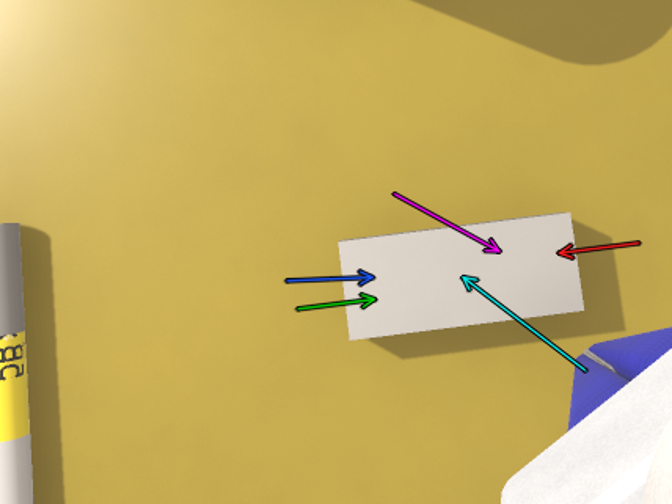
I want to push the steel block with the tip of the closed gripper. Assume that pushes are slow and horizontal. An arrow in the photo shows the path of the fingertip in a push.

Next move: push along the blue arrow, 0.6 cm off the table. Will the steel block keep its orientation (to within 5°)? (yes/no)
yes
